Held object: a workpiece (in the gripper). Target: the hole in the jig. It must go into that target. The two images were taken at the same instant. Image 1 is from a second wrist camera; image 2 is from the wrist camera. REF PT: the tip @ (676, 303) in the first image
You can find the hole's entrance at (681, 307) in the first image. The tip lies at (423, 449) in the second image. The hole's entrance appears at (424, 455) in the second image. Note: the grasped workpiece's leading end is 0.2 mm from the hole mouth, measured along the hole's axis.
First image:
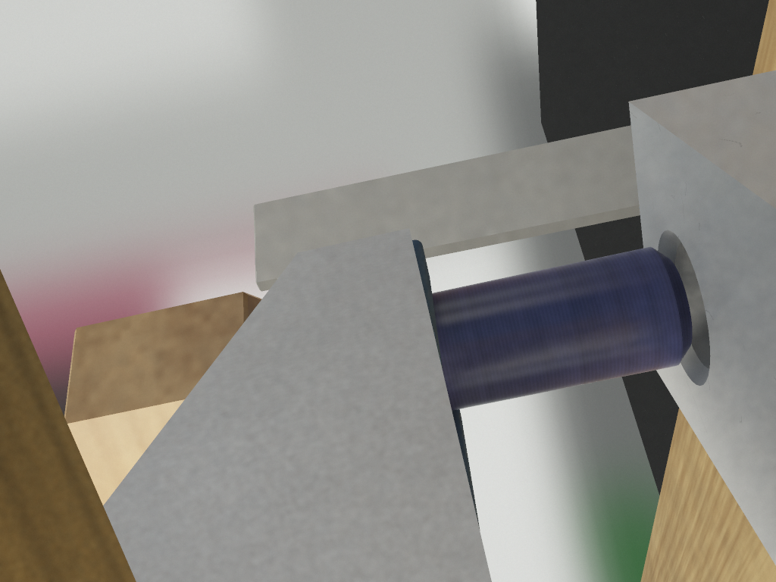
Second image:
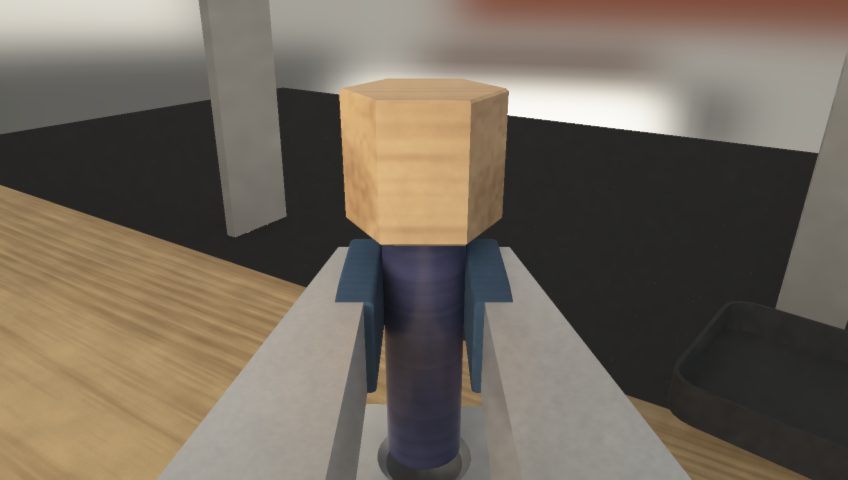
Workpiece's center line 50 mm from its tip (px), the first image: (338, 372)
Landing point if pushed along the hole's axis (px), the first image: (677, 302)

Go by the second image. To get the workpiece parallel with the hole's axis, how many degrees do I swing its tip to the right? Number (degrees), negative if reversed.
-1

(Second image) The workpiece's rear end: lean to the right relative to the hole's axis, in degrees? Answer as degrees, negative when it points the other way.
-1
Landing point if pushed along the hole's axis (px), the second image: (423, 449)
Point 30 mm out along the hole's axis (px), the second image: (426, 348)
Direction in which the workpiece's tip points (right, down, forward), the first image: [0.97, -0.21, -0.09]

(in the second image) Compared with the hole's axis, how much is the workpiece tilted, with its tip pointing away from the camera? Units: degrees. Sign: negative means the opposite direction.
0

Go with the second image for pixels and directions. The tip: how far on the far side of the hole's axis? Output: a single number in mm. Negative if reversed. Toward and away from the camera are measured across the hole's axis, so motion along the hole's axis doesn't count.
1.8

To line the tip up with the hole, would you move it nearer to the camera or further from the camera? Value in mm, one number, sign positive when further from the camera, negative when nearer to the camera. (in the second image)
-1.8
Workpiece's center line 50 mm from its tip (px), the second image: (423, 262)
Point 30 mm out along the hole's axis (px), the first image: (473, 347)
